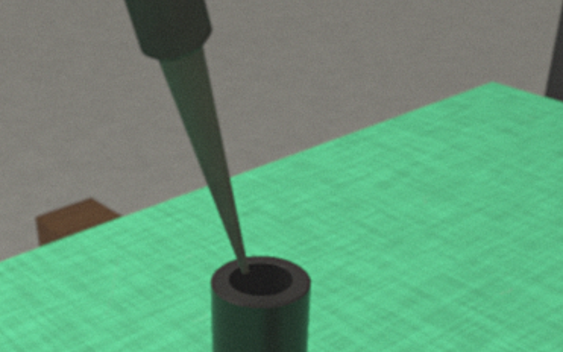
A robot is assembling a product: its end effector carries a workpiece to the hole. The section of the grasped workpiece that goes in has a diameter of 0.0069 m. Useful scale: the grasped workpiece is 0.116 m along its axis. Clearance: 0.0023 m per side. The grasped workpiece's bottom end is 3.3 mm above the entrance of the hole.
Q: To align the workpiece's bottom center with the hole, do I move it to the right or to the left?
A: Right

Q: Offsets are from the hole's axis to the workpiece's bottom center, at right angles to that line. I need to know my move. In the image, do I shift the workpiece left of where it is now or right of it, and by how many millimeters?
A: Right of it, 3 mm

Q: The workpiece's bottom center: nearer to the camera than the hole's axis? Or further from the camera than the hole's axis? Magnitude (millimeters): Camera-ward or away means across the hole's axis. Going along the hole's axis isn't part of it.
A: Nearer, 3 mm

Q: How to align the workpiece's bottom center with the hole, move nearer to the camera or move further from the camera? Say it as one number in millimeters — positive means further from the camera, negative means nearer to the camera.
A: 3

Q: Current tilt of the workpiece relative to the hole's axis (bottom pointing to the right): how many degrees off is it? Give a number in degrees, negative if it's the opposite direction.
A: 12

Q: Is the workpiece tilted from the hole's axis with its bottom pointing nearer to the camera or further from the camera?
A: Further
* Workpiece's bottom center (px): (245, 271)
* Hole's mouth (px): (260, 279)
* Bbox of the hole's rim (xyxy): [228, 263, 293, 296]
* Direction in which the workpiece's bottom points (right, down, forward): [0.25, 0.64, 0.72]
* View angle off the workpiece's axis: 48°
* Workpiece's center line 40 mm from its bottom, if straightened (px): (246, 38)
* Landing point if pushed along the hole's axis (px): (245, 287)
